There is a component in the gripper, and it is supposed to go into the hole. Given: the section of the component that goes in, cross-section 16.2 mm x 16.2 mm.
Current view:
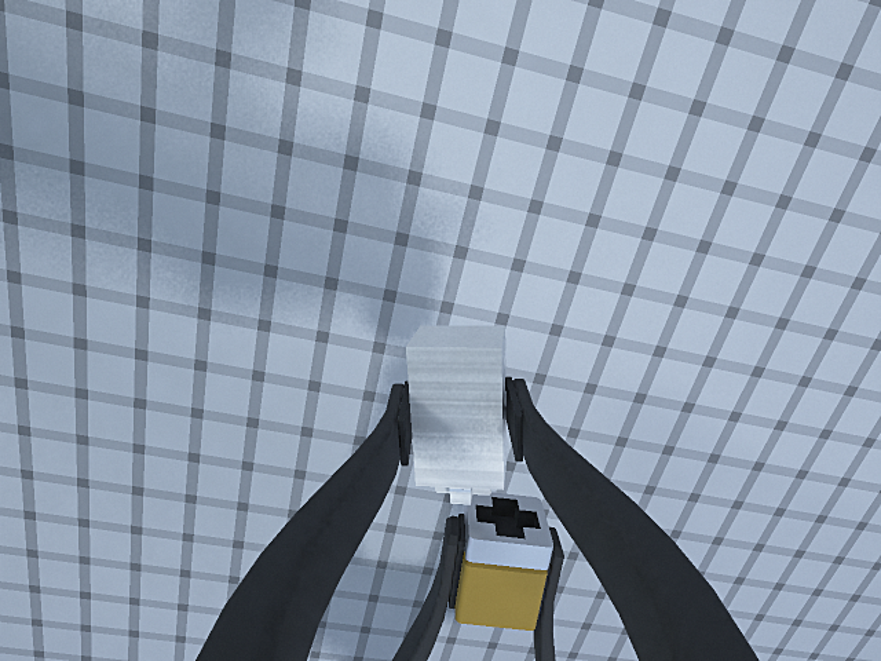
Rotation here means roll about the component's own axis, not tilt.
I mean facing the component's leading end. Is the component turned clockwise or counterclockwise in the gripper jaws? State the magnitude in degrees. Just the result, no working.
counterclockwise, 8.4 degrees
